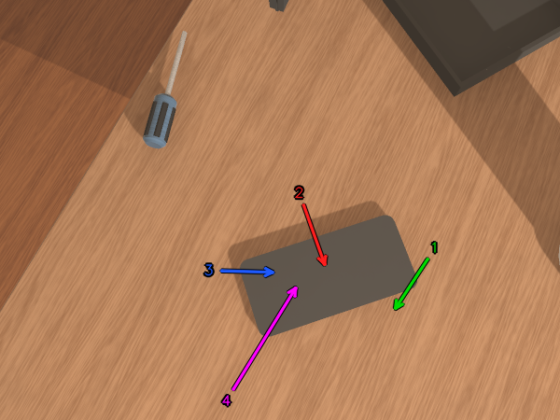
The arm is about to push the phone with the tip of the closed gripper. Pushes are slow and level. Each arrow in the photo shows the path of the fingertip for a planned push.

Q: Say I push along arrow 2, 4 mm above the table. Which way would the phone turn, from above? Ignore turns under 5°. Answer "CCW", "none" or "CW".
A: none

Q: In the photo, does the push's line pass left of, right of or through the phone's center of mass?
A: Through it

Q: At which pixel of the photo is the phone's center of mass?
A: [327, 274]

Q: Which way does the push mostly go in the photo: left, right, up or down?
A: down

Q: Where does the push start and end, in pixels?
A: From [303, 204] to [324, 264]
